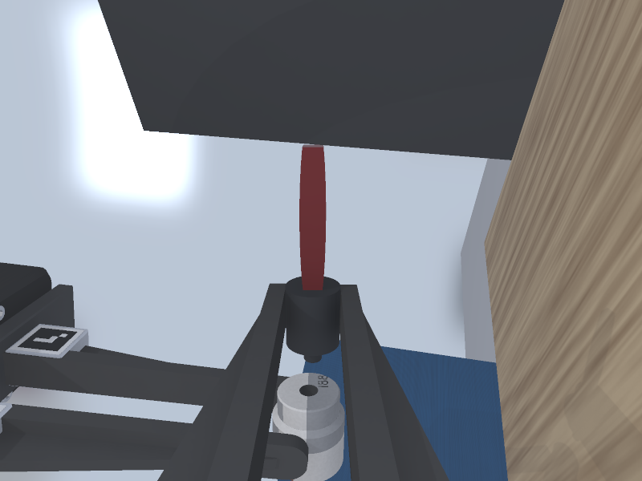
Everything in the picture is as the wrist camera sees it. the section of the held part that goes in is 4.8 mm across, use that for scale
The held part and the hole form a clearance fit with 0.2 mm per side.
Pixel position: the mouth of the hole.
(308, 390)
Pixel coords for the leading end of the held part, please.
(312, 358)
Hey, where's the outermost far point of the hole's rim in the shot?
(308, 384)
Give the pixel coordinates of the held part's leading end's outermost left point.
(303, 358)
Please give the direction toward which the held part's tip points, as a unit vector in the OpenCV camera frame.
[-0.01, 0.95, 0.30]
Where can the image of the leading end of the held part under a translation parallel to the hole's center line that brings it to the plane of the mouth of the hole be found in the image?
(312, 396)
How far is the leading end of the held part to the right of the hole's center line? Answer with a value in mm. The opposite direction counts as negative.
1.1
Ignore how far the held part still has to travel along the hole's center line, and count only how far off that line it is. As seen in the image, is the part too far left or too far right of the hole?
Too far right
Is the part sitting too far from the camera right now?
No
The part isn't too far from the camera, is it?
No, it isn't.
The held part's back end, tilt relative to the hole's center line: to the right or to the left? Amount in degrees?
0 degrees
